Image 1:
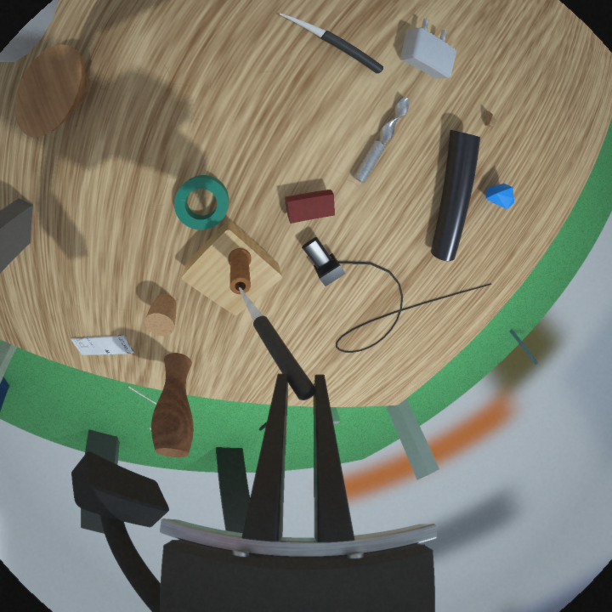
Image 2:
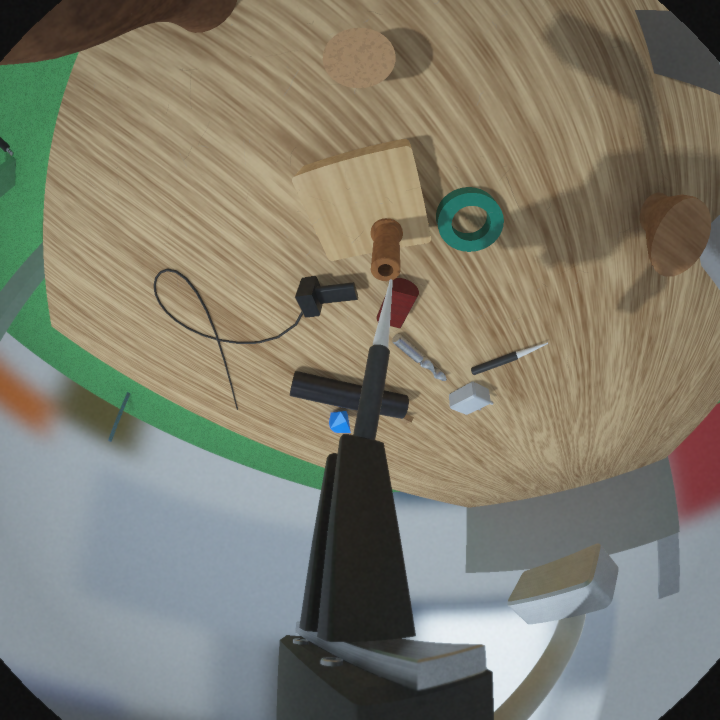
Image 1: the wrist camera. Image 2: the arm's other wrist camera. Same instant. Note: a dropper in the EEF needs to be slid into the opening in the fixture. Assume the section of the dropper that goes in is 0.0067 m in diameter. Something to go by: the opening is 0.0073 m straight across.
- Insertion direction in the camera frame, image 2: [0.08, -0.81, 0.57]
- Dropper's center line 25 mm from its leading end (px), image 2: [383, 329]
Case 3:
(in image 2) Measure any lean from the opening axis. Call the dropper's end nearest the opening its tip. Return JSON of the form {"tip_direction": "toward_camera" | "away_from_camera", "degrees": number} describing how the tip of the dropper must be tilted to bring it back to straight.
{"tip_direction": "away_from_camera", "degrees": 16}
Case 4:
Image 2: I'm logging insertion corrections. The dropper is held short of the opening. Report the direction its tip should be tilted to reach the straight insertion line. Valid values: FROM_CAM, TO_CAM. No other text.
FROM_CAM
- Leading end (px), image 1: [239, 288]
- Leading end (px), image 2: [391, 280]
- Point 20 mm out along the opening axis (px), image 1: [241, 306]
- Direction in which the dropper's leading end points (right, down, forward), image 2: [0.18, -0.93, 0.31]
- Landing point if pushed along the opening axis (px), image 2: [391, 272]
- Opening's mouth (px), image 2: [385, 270]
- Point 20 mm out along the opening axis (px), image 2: [384, 299]
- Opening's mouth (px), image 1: [240, 286]
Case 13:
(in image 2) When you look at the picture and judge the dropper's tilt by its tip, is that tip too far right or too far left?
The tip is too far right.
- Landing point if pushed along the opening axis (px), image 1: [239, 282]
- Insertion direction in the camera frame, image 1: [-0.23, -0.65, 0.72]
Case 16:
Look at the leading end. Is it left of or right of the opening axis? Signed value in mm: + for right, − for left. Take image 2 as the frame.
3
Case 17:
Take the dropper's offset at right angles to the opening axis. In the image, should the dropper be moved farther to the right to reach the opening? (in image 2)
No
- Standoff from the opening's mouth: 6 mm
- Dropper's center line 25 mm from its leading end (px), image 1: [254, 311]
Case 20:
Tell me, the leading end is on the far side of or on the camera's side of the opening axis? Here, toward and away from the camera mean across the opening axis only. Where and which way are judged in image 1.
Camera's side
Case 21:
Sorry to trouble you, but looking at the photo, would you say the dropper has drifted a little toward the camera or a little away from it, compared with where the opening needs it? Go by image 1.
toward
